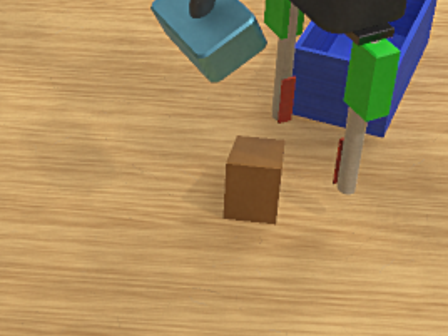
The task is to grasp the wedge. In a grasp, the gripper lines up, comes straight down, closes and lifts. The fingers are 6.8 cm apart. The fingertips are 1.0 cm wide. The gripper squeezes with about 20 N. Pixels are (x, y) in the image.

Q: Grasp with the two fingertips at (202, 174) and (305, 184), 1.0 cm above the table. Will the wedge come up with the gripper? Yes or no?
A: Yes
